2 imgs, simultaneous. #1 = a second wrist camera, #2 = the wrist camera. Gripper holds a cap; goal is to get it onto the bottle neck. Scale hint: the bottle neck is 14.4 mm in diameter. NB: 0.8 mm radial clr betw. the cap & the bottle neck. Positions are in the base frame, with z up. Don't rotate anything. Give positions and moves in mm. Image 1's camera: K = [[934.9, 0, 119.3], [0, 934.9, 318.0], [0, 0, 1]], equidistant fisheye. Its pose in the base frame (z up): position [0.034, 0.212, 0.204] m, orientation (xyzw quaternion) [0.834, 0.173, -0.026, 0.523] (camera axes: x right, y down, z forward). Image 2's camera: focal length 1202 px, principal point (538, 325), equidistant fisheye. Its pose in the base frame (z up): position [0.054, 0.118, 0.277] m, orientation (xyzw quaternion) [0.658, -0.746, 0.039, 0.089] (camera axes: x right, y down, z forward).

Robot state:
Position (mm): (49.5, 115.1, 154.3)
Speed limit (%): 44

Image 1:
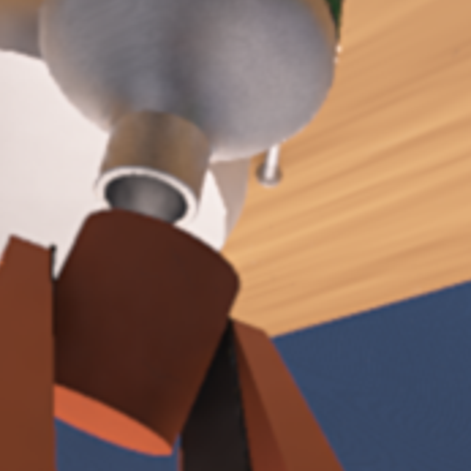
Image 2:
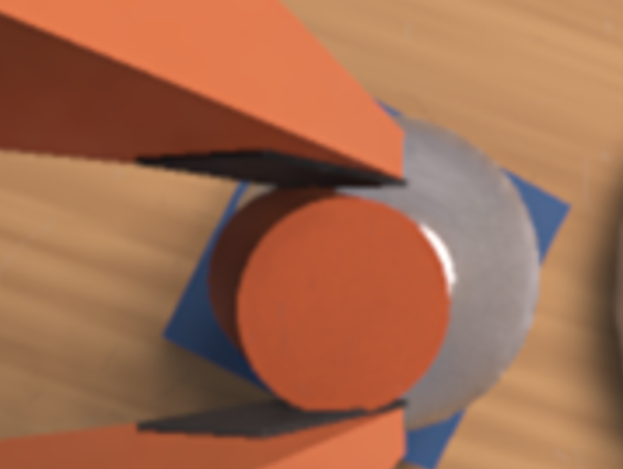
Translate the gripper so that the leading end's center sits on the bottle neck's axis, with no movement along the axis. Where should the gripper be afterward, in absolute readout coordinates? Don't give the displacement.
(47.7, 103.9, 154.3)
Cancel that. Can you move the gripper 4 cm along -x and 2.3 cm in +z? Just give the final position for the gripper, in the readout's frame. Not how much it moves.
(9.5, 115.1, 177.3)
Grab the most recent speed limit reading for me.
44%
